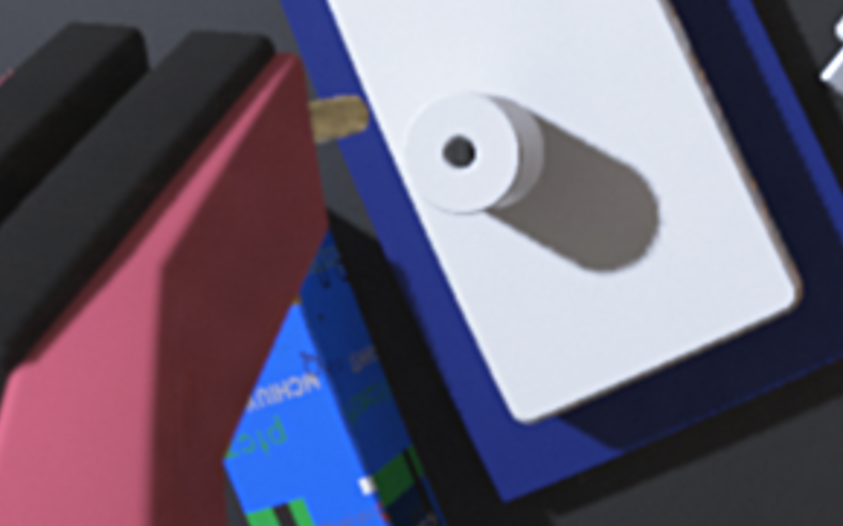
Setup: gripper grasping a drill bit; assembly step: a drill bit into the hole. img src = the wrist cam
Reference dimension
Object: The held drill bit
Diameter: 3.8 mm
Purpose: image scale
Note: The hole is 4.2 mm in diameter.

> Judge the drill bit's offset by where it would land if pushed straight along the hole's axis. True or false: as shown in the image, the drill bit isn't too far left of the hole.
True
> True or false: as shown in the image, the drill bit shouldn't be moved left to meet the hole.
False
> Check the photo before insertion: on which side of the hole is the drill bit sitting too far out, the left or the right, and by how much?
The right, 0.9 mm
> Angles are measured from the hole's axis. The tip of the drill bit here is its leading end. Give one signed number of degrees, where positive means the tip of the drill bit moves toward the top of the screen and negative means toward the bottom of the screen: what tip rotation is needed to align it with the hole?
-5
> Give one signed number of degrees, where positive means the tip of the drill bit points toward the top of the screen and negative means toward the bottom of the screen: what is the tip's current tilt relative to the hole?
5
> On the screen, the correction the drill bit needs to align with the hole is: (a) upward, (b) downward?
(b) downward
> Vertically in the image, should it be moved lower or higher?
Lower
